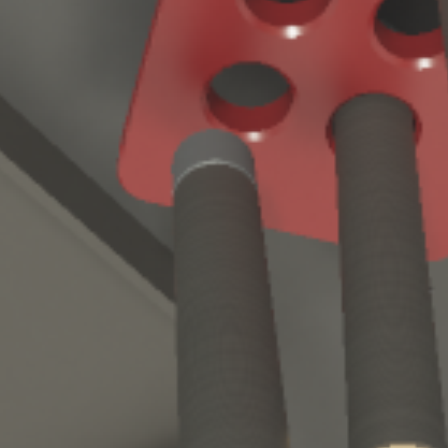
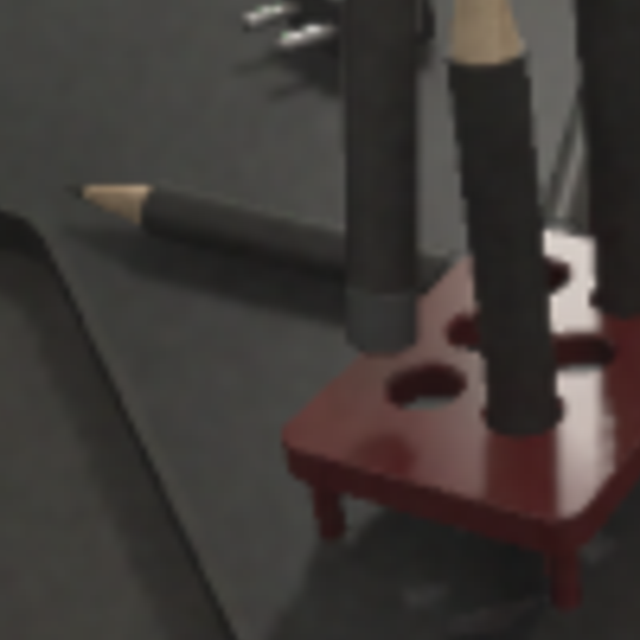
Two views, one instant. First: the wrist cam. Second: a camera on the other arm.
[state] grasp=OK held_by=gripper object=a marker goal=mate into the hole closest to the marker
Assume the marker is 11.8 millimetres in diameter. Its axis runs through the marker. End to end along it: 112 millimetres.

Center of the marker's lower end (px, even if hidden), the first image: x=212, y=163
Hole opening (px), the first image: x=249, y=101
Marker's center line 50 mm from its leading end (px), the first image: x=228, y=369
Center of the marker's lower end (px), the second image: x=382, y=343
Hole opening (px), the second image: x=425, y=386
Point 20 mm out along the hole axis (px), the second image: x=411, y=286
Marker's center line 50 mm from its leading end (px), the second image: x=381, y=45
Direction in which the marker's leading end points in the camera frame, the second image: [-0.07, 0.91, 0.41]
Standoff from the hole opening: 10.3 mm
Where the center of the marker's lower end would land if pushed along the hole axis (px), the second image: x=390, y=394
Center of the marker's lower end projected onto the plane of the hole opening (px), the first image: x=214, y=118

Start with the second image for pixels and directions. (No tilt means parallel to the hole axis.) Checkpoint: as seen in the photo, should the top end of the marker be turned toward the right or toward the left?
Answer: left

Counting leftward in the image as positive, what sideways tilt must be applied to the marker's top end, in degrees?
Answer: 8°

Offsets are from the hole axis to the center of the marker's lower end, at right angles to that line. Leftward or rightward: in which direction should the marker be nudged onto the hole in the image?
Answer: Rightward

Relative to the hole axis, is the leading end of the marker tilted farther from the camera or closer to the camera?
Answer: Closer

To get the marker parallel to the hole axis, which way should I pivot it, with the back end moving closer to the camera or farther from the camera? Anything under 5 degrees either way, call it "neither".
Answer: Closer

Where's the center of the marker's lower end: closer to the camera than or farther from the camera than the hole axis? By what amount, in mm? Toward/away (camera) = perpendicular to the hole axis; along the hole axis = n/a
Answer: Closer, 1.0 mm

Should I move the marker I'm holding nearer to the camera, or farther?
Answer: I should move it farther.
